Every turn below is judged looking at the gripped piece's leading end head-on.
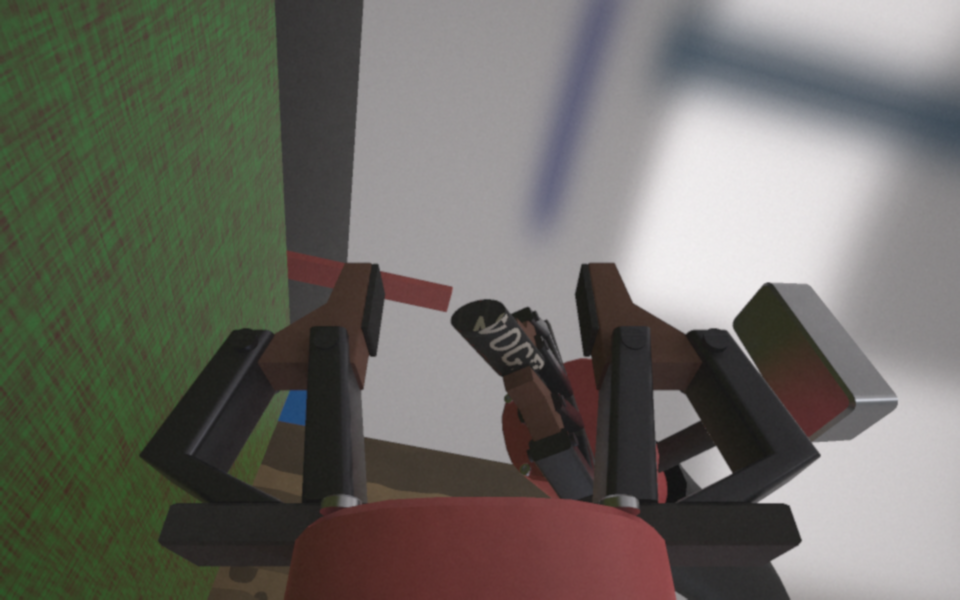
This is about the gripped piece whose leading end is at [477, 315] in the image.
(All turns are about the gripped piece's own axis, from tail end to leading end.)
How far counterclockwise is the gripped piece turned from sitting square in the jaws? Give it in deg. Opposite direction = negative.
-18
